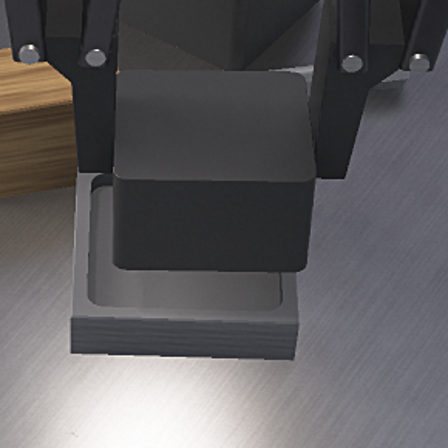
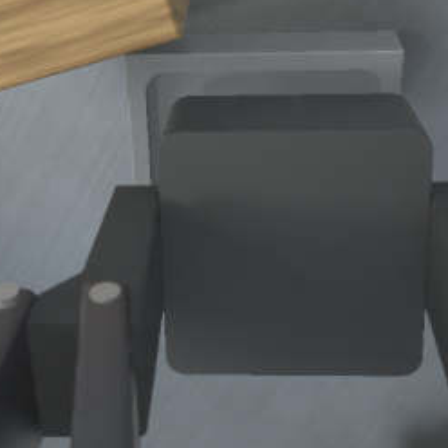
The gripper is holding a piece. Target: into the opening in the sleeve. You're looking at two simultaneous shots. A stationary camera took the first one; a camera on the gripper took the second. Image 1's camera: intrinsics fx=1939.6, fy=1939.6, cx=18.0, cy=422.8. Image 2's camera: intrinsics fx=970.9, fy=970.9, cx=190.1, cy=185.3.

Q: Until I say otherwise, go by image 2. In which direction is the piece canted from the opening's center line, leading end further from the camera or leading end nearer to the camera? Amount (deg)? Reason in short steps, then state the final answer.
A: Leading end at (289, 207)
20 mm back along its center line: (292, 244)
If it were straight, that would be at (293, 256)
The difference has a component of 12.0 px nearer to the camera
At about 4.65 px/mm, that's 12.0 / 4.65 = 2.6 mm
Its rear end leans asin(2.6 / 20) = 7° that way, so its leading end points further from the camera
=> Further, 7°
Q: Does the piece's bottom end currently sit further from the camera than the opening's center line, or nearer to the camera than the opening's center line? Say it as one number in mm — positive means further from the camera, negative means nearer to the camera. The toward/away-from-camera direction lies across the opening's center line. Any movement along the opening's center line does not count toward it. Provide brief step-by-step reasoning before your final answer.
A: Image 2: leading end at (289, 207), opening at (263, 178)
Image 1: leading end at (207, 213), opening at (184, 239)
Let g be the gap along the axis, d the offset away from image 2's camera, and s the offset to the right in image 2
s ≈ 5.1 mm
In image 2 it looks 6.1 mm out along the axis: 0.43 g + 0.9 d - 0.03 s = 6.1
In image 1 it looks 7.0 mm out along the axis: 0.71 g - 0.7 d + 0.08 s = 7.0
Solving: g = 11.0 mm, d = 1.7 mm
=> 1.7
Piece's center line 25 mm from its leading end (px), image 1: (212, 130)
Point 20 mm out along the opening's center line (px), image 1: (188, 182)
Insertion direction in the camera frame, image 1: [0.01, 0.64, 0.77]
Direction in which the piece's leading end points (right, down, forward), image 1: [0.02, 0.74, 0.68]
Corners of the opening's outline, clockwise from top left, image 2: (144, 72), (384, 69), (372, 275), (155, 276)
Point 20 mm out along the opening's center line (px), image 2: (264, 222)
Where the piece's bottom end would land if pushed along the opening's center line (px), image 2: (287, 184)
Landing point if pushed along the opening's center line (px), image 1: (204, 244)
